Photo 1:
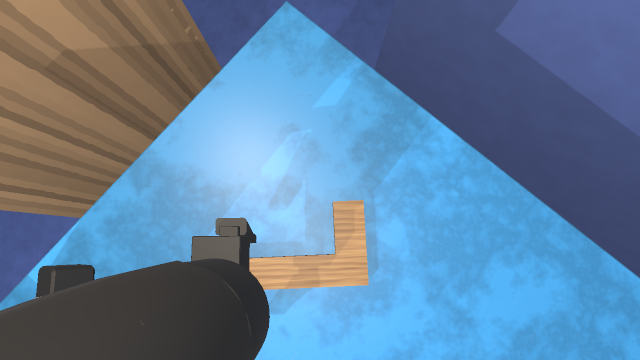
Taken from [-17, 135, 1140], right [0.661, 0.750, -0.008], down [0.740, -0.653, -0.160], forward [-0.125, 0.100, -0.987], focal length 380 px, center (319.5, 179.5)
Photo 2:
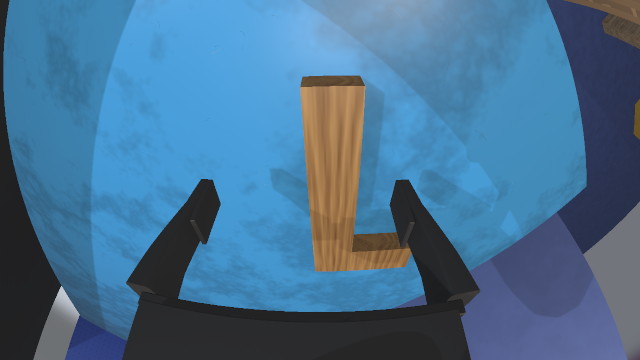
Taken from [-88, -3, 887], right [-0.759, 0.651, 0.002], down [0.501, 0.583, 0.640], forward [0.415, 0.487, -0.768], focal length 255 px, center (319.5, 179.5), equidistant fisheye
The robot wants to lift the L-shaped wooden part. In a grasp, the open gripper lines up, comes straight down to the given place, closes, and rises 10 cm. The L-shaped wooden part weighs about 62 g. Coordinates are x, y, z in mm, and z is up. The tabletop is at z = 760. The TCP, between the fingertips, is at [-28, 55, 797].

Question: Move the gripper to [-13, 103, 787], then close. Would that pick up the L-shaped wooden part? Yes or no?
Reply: No
